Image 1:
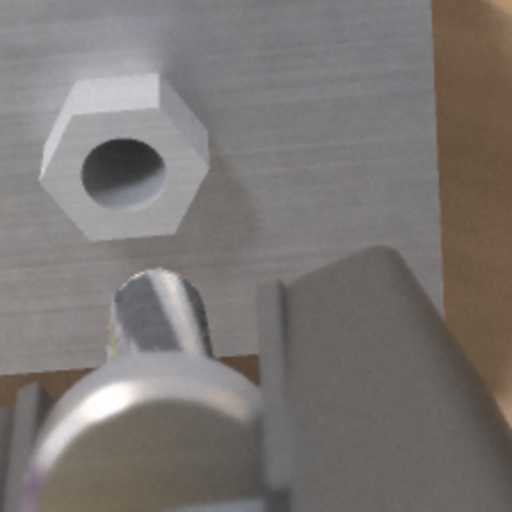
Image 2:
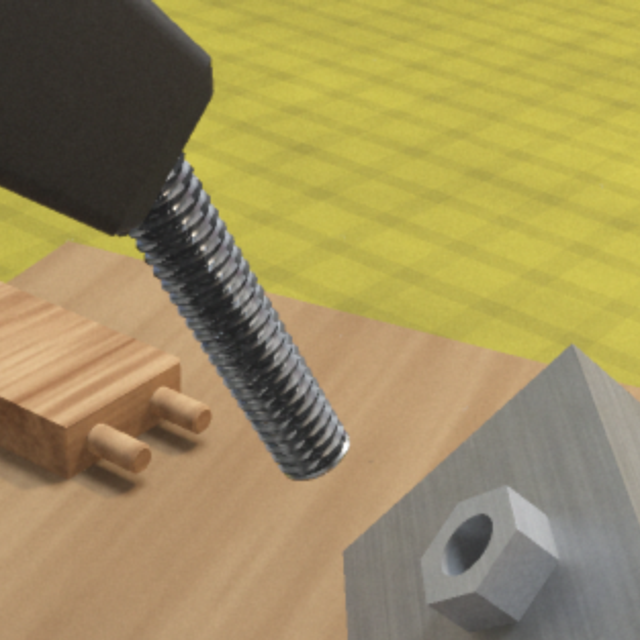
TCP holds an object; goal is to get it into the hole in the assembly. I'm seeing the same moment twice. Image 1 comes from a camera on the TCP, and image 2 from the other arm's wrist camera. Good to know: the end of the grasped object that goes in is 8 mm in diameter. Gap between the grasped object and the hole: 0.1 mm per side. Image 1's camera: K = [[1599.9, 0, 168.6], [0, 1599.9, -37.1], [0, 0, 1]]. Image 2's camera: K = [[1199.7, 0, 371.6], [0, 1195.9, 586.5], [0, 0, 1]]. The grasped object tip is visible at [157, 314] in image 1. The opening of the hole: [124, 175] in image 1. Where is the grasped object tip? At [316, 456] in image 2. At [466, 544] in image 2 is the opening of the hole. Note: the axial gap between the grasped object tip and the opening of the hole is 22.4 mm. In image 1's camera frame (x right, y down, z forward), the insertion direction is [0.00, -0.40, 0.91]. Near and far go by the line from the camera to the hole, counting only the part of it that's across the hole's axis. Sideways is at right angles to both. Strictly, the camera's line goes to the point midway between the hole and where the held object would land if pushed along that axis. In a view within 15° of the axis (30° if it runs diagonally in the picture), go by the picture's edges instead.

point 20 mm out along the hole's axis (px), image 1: [117, 300]
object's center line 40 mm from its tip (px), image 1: [163, 470]
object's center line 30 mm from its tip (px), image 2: [164, 209]
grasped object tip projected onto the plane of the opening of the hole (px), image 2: [469, 564]
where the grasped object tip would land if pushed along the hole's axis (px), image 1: [159, 172]
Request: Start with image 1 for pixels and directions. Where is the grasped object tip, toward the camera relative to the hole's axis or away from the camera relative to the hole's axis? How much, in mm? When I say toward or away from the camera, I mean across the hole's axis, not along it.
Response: toward, 0.4 mm
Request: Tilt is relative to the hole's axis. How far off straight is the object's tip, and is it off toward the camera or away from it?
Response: 23.7°, away from the camera
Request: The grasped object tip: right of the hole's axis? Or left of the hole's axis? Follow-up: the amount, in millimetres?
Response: right, 3.4 mm
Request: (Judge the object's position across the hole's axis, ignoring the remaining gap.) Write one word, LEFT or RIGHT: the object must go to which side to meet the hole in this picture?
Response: LEFT
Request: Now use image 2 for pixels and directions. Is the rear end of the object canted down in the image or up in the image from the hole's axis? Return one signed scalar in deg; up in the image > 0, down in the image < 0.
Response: 19.3
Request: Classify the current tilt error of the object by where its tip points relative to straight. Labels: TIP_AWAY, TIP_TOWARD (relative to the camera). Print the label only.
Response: TIP_AWAY
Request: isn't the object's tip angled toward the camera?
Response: no
